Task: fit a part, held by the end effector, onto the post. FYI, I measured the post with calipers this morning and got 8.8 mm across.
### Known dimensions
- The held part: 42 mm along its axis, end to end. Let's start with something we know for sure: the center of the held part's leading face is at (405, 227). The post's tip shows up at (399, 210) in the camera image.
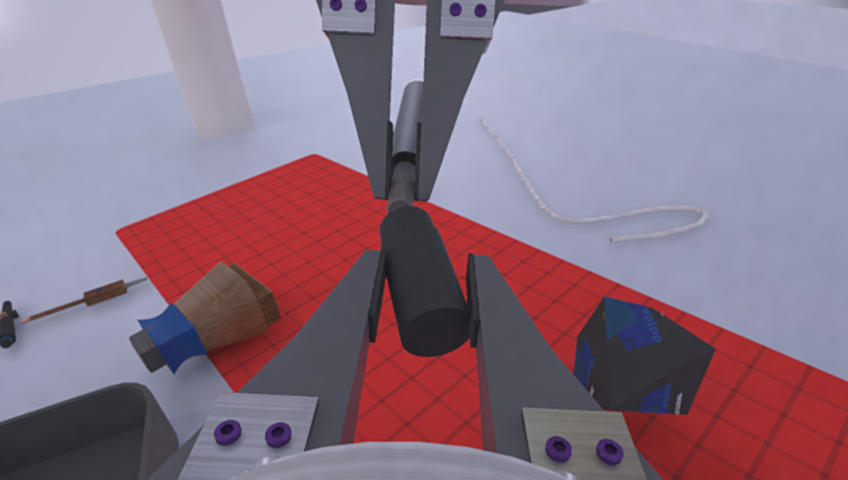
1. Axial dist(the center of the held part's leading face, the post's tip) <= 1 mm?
No
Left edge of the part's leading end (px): (379, 228)
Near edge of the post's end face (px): (400, 200)
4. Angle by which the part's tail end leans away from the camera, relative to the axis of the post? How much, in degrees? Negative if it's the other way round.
6
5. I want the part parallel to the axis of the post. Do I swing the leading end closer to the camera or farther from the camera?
Farther
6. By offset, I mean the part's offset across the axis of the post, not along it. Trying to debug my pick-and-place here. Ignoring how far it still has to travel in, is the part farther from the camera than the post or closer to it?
Closer
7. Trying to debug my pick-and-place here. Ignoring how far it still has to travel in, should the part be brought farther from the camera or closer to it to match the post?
Farther
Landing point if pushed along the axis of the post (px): (408, 205)
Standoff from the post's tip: 14 mm
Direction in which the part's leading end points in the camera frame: [-0.21, -0.64, 0.74]
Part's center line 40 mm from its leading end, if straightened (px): (395, 314)
